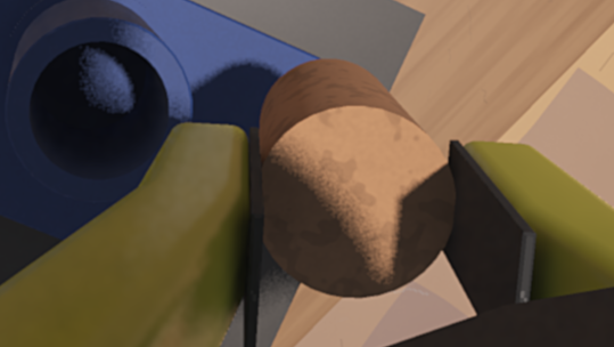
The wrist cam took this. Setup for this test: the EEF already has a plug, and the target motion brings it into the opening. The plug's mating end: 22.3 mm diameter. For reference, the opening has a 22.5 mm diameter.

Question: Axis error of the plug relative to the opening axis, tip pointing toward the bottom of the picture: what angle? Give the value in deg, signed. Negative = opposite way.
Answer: -2
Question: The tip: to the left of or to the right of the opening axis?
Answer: Right
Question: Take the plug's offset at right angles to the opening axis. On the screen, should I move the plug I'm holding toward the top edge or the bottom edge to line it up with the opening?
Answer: top
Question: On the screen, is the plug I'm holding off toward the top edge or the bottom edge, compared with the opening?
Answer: bottom
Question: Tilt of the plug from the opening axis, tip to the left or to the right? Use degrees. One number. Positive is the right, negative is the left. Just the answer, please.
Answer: 10
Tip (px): (327, 124)
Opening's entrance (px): (99, 111)
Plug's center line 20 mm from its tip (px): (338, 157)
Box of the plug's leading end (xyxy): [260, 58, 395, 189]
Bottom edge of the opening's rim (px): (100, 179)
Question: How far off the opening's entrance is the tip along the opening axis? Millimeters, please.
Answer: Can't tell exactly when looking along the axis: about 0 to 17 mm. A side view would settle it.
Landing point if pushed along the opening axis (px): (316, 116)
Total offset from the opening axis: 35 mm
